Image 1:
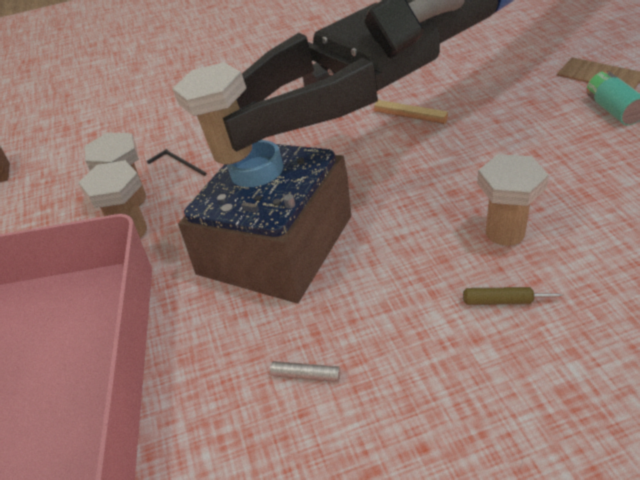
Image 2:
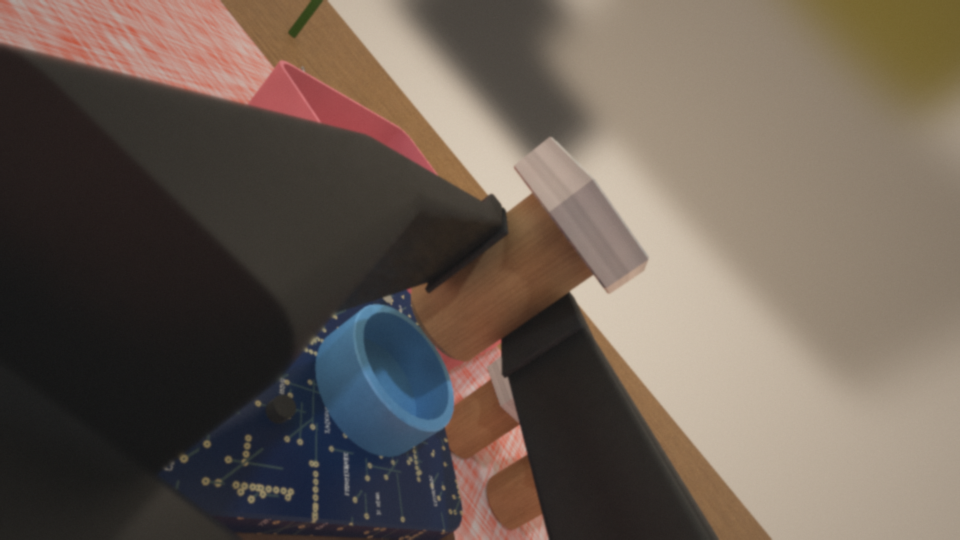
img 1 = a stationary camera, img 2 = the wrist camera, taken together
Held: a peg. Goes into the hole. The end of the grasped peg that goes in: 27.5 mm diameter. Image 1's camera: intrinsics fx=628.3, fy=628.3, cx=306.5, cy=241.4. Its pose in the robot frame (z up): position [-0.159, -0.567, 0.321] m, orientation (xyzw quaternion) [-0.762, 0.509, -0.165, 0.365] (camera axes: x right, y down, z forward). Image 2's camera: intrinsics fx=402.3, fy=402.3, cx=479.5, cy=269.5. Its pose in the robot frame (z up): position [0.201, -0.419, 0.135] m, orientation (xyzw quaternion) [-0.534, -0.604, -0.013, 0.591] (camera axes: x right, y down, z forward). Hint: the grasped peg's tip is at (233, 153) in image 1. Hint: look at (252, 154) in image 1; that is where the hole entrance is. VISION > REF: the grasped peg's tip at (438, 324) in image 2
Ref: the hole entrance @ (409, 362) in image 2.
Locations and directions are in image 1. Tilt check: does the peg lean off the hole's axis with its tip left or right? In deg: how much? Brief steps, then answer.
Tip at (233, 153)
50 mm back along its center line: (209, 89)
If it were straight, that would be at (211, 87)
The difference has a component of 2.7 px left
At about 1.6 px/mm, that's 2.7 / 1.6 = 1.7 mm
Its back end leans asin(1.7 / 50) = 2° that way, so its tip points right
=> right, 2°
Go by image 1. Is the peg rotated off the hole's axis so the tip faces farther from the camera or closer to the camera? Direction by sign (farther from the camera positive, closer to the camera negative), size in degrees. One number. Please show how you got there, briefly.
If it were straight, the peg would be seen about 59° from end-on
It's seen about 59° from end-on
Its back end leans 59 - 59 = 0°
=> 0
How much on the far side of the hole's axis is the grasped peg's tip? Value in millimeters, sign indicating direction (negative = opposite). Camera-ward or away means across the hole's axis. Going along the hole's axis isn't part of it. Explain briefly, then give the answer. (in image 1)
Image 1: tip at (233, 153), hole at (252, 154)
Image 2: tip at (438, 324), hole at (409, 362)
Let g be the gap along the axis, d the offset away from image 1's camera, and s the offset to the right in image 1
s ≈ -12.2 mm
In image 1 it looks 4.3 mm out along the axis: 0.86 g + 0.52 d + 0.01 s = 4.3
In image 2 it looks -4.2 mm across the axis (down is positive): 1.0 d - 0.03 s = -4.2
Solving: g = 7.9 mm, d = -4.6 mm
=> -4.6
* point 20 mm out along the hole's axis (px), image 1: (244, 130)
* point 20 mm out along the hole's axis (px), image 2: (466, 322)
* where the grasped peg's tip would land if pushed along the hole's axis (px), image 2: (418, 338)
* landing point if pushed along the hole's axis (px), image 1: (236, 163)
